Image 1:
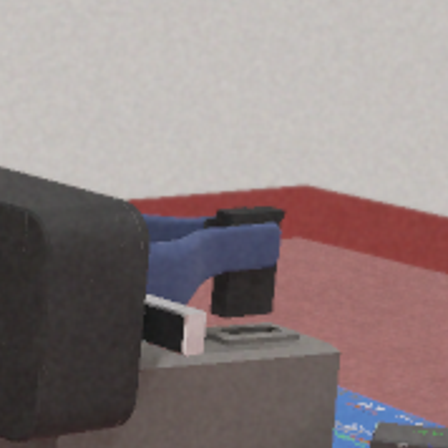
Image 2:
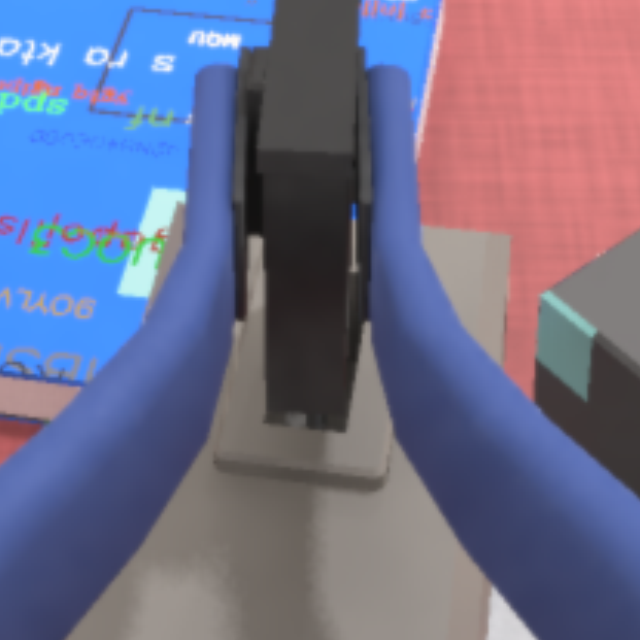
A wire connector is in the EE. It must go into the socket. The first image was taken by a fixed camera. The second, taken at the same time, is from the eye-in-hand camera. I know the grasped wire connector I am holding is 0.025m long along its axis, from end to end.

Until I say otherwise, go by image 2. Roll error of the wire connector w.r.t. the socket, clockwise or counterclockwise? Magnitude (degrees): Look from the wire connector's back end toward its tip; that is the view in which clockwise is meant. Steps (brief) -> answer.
Across its tip, its midline runs from (273, 332) to (348, 336)
Matched to the socket, that would run from (273, 329) to (347, 339)
So it's rolled about 5° counterclockwise
Answer: counterclockwise, 5°

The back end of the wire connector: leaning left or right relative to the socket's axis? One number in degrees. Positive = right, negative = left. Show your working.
Tip at (310, 334)
20 mm back along its center line: (311, 127)
If it were straight, that would be at (305, 128)
The difference has a component of 6.0 px right
At about 14.73 px/mm, that's 6.0 / 14.73 = 0.4 mm
Its back end leans asin(0.4 / 20) = 1° that way, so its tip points left
Answer: 1

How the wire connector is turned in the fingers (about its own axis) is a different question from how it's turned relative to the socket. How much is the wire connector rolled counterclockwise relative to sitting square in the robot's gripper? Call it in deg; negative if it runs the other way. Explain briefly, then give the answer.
Across its tip, its midline runs from (273, 332) to (348, 336)
Square in the fingers, that would run from (273, 334) to (348, 334)
So it's rolled about 3° clockwise
Answer: -3

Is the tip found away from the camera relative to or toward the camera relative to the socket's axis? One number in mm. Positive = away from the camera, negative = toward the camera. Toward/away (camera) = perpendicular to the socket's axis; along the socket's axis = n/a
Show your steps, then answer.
Image 2: tip at (310, 334), socket at (320, 345)
Image 1: tip at (241, 313), socket at (249, 330)
Let g be the gap along the axis, d the offset away from image 2's camera, and s the offset to the right in image 2
s ≈ -0.7 mm
In image 2 it looks 0.8 mm out along the axis: 0.67 g + 0.74 d = 0.8
In image 1 it looks 3.7 mm out along the axis: 0.98 g + 0.15 d - 0.14 s = 3.7
Solving: g = 4.1 mm, d = -2.6 mm
Answer: -2.6
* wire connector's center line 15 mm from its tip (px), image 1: (246, 252)
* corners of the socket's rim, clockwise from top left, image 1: (215, 329), (268, 325), (283, 330), (230, 334)
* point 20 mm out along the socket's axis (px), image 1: (255, 248)
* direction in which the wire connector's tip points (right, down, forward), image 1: [-0.06, 0.97, 0.25]
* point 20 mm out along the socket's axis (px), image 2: (315, 147)
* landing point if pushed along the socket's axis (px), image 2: (311, 373)
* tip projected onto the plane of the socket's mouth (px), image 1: (239, 330)

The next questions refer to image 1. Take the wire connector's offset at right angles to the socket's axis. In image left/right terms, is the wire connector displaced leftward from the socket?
Yes

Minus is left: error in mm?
-2.3 mm
